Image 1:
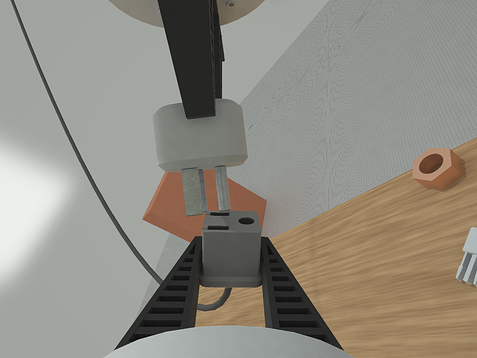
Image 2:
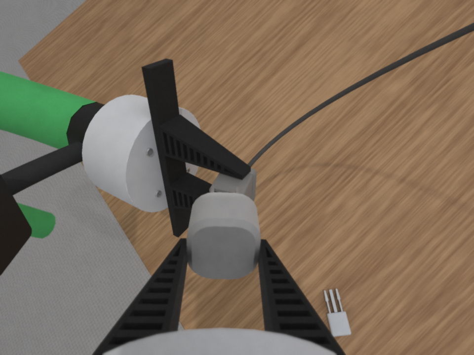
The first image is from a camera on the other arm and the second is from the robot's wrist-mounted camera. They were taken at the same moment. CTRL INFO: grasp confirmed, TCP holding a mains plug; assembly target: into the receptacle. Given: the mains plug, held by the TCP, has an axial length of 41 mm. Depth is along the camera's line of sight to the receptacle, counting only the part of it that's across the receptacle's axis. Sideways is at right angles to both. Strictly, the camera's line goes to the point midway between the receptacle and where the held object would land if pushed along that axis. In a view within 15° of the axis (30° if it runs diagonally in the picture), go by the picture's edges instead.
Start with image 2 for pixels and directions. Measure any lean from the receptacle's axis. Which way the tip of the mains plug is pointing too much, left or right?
It points too much to the left.
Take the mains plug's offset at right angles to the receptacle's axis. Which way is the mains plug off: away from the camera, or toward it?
toward
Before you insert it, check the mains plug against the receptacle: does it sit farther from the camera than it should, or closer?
Closer
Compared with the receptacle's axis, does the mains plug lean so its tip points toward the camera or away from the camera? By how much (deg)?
14° away
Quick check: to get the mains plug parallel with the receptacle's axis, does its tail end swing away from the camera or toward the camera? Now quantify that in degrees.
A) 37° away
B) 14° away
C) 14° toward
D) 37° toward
B
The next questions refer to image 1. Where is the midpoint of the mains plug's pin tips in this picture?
[210, 212]
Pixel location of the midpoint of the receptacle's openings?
[231, 220]
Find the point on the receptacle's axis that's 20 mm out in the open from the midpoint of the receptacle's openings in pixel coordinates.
[232, 173]
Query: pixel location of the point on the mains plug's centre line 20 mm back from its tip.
[204, 162]
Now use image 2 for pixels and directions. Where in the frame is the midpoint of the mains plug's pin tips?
[224, 198]
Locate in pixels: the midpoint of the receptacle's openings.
[226, 205]
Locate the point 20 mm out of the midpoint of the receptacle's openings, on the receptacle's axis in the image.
[213, 231]
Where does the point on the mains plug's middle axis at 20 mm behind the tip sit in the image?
[223, 222]
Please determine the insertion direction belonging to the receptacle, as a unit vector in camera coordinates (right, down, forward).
[0.30, -0.58, 0.76]
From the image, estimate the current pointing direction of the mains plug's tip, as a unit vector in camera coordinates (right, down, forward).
[-0.03, -0.50, 0.86]
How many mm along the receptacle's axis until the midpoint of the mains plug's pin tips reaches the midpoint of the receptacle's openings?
3.5 mm
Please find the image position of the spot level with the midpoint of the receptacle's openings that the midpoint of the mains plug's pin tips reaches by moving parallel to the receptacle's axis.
[226, 194]
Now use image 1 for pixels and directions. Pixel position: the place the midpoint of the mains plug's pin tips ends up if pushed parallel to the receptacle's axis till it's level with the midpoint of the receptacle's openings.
[210, 220]
